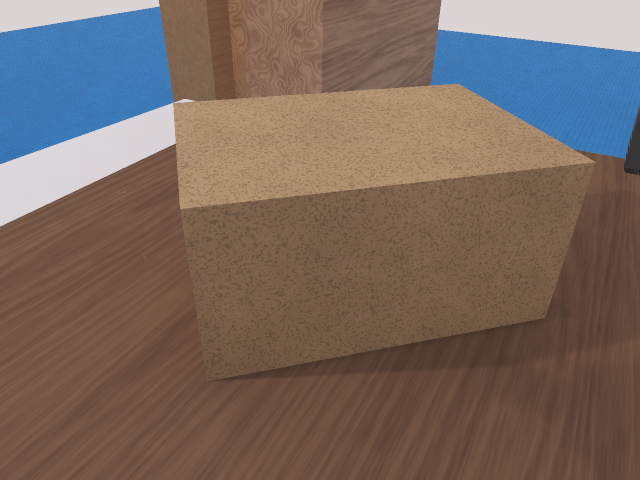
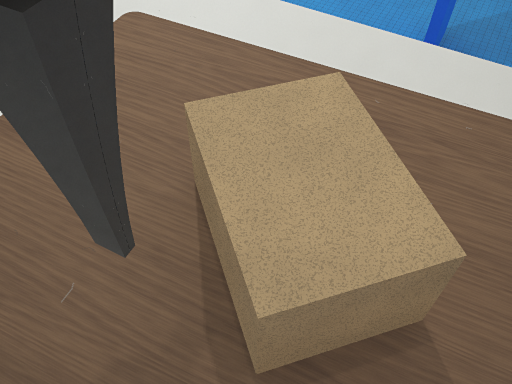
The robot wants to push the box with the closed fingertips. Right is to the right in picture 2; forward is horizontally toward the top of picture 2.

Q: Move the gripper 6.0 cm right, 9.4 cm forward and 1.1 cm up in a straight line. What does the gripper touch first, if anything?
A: Nothing
